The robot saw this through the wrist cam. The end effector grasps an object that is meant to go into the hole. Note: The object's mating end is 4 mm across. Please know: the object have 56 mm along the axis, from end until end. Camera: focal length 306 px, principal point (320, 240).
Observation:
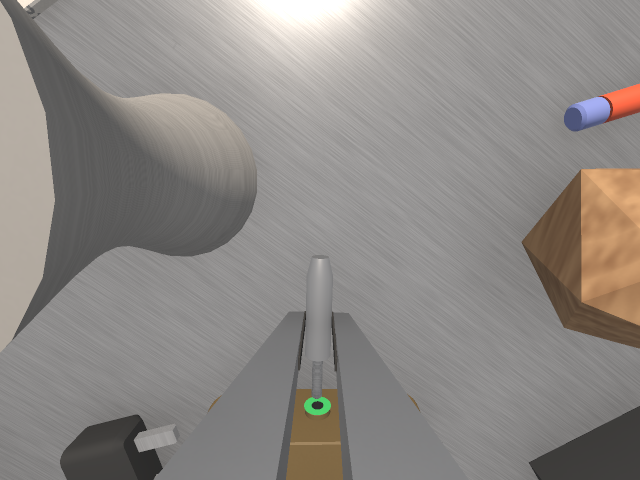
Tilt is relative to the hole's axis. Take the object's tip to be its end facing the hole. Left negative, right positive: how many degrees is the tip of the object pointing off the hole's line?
-2°

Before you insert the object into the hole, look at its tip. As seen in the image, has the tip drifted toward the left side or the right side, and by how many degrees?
The left side, 2 degrees

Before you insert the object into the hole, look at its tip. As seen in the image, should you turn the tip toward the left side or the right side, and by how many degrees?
The right side, 2 degrees
